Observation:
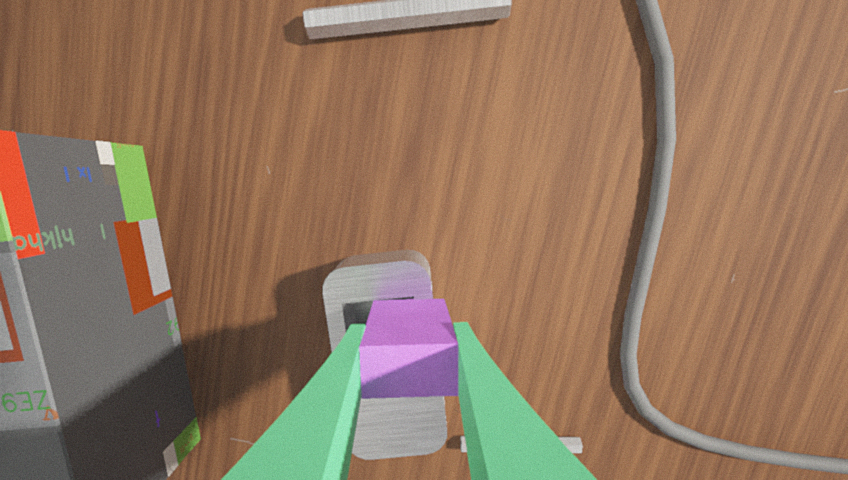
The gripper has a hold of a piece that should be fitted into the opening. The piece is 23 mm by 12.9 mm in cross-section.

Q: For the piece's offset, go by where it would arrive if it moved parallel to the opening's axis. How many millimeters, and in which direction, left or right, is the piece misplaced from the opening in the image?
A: 9 mm, right
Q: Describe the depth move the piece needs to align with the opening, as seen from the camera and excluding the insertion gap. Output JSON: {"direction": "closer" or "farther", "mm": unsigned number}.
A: {"direction": "farther", "mm": 3}
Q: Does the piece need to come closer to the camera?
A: No.
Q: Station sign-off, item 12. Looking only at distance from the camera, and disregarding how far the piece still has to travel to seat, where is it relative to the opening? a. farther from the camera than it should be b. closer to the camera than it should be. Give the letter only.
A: b
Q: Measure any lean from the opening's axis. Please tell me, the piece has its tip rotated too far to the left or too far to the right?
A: Too far to the left.
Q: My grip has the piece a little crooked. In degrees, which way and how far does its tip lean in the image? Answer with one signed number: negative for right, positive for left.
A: 2°
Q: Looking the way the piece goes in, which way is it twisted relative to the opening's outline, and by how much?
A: Clockwise, 5°
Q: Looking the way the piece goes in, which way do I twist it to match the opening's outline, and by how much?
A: Counterclockwise, 5°
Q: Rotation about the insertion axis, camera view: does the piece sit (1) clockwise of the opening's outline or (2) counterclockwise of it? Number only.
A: 1
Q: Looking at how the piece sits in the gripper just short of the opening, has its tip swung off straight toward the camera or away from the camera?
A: Its tip has swung 2° away from the camera.
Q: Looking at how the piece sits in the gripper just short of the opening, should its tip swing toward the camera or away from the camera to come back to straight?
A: Its tip should swing 2° toward the camera.
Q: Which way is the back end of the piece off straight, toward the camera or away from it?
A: Toward the camera, by 2°.
